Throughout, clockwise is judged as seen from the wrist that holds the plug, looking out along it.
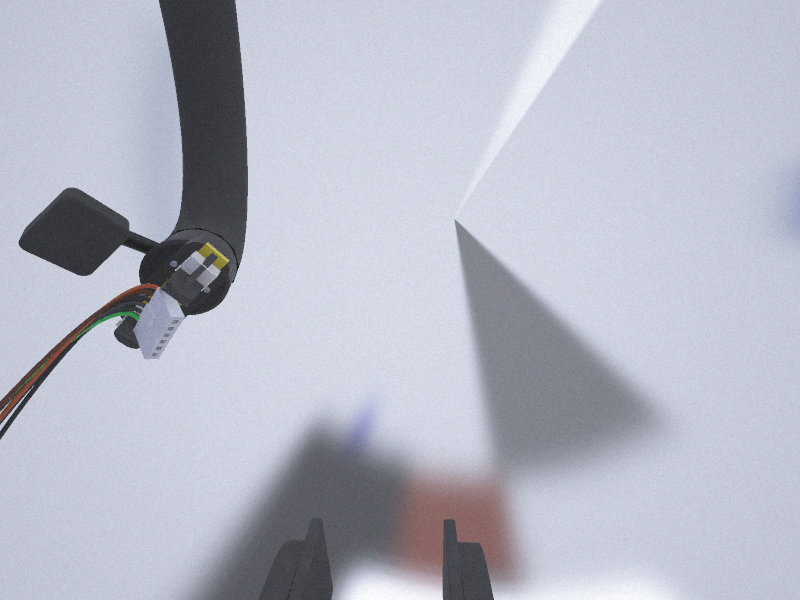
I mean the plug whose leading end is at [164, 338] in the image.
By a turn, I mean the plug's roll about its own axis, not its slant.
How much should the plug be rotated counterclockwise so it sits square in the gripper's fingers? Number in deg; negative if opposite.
+17
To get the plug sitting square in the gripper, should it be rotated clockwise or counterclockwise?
Counterclockwise
